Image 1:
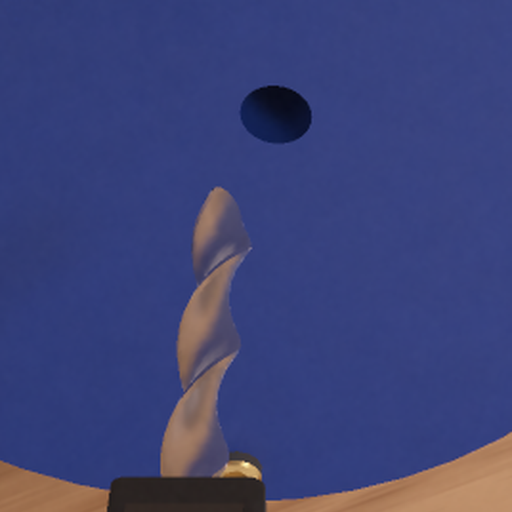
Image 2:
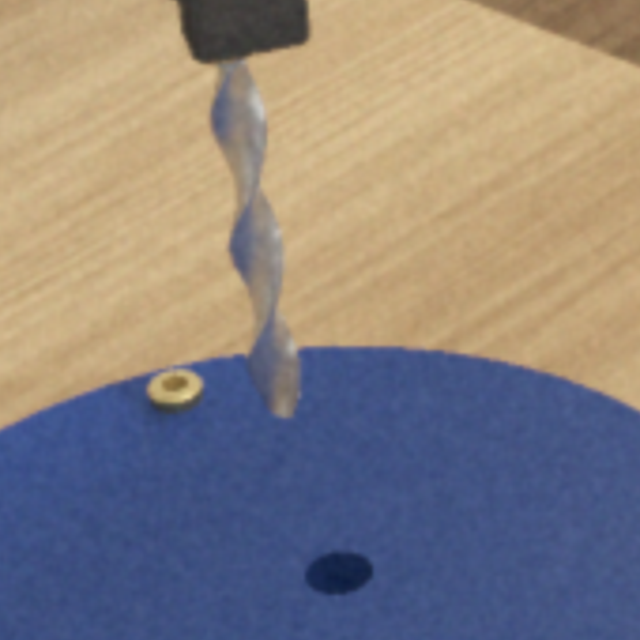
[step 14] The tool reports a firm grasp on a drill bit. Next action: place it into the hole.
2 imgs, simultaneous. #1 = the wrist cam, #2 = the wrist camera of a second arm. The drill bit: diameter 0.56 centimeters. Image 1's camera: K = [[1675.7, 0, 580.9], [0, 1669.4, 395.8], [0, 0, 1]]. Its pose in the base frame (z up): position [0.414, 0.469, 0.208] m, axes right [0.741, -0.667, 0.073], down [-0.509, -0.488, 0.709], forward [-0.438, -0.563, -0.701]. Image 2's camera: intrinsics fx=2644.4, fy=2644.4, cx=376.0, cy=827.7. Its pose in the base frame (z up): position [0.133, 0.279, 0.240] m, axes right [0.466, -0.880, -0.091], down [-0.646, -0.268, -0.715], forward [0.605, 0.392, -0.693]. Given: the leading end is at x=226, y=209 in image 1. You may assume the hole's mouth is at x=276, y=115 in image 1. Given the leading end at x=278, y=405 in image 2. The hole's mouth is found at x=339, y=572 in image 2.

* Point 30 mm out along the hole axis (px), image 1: x=258, y=300
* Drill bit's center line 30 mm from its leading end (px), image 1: x=198, y=428
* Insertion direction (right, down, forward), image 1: [-0.07, -0.71, 0.70]
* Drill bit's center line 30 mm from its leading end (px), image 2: x=241, y=149
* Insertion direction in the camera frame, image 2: [0.09, 0.71, 0.69]
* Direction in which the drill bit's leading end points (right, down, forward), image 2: [0.09, 0.72, 0.68]
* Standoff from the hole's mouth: 20.9 mm
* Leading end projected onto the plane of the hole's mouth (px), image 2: x=300, y=560
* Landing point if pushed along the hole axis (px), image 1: x=241, y=85
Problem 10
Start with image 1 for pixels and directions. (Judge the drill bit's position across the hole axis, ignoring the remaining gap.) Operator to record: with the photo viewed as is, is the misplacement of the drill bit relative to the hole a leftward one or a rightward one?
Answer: Leftward
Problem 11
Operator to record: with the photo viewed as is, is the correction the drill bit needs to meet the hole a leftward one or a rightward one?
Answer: Rightward
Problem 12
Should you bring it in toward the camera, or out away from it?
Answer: Out away from it
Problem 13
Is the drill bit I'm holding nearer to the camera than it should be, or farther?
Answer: It's nearer than it should be.
